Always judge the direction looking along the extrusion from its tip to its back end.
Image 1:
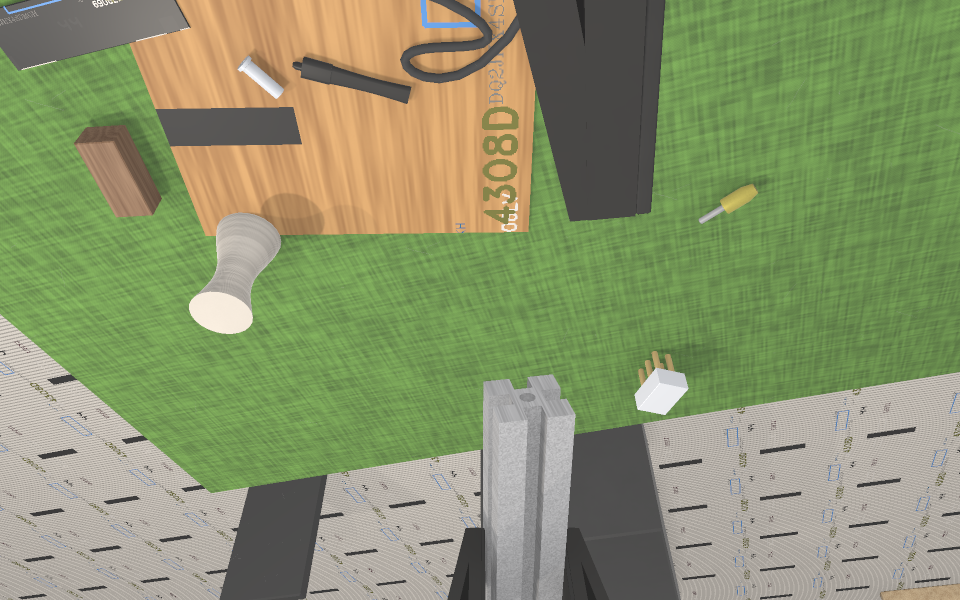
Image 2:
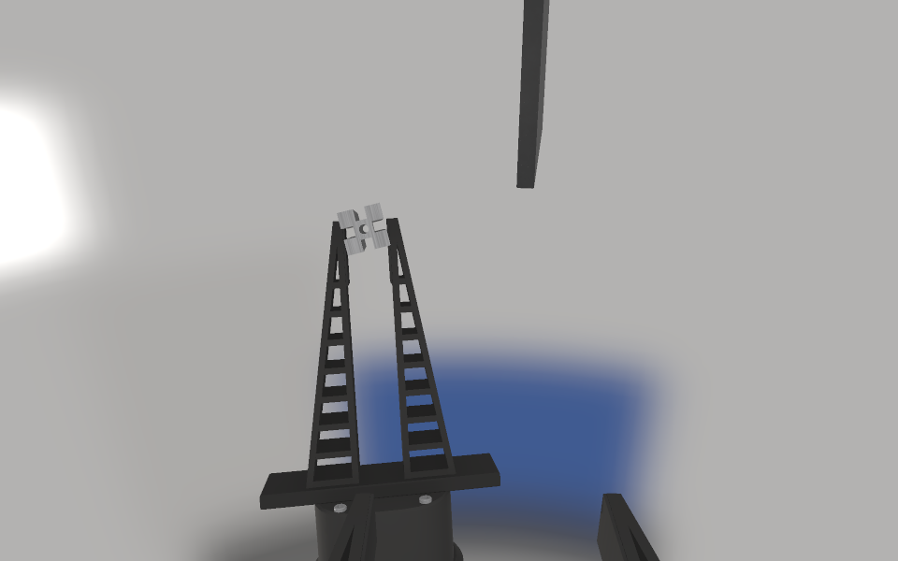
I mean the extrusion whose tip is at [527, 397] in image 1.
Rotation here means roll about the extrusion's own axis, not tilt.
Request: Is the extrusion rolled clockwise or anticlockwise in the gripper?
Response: anticlockwise
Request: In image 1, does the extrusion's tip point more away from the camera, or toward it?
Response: toward
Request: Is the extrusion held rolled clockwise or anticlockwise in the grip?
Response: anticlockwise
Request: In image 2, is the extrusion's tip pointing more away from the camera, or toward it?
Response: toward
